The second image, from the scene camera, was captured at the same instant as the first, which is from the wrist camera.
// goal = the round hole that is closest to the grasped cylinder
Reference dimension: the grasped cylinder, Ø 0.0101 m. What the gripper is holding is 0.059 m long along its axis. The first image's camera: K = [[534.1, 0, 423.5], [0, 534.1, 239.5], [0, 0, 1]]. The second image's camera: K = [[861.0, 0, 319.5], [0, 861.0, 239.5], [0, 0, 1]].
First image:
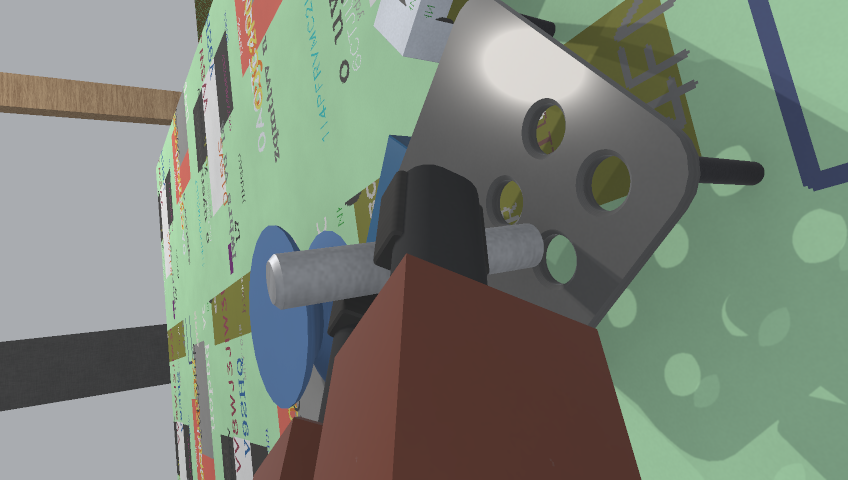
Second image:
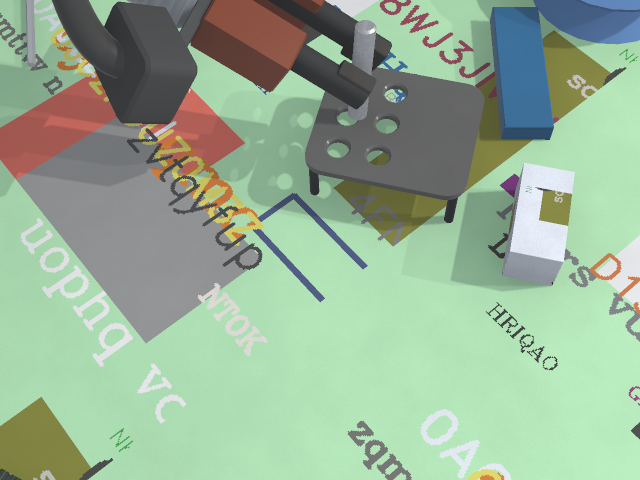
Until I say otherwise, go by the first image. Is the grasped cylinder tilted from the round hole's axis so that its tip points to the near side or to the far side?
near side

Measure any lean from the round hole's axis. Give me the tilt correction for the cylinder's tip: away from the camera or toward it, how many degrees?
Away from the camera, 6°

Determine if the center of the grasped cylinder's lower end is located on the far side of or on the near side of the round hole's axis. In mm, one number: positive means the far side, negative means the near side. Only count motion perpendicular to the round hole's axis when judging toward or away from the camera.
4
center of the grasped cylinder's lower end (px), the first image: [532, 244]
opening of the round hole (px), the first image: [553, 259]
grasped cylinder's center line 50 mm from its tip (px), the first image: [321, 275]
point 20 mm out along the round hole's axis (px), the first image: [484, 265]
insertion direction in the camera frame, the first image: [0.84, -0.03, 0.55]
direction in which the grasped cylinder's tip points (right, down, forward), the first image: [0.88, -0.11, 0.46]
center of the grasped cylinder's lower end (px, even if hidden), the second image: [357, 114]
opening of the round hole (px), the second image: [347, 115]
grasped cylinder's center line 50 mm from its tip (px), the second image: [364, 40]
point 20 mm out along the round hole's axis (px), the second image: [347, 91]
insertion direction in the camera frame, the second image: [0.02, 0.50, 0.87]
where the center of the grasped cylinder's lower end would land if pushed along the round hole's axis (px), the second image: [357, 117]
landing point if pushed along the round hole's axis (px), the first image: [540, 244]

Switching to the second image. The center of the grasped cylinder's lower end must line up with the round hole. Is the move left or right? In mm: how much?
left, 5 mm

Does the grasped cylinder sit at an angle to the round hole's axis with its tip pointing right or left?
left

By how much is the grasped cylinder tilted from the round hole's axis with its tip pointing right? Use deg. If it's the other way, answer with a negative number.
-3
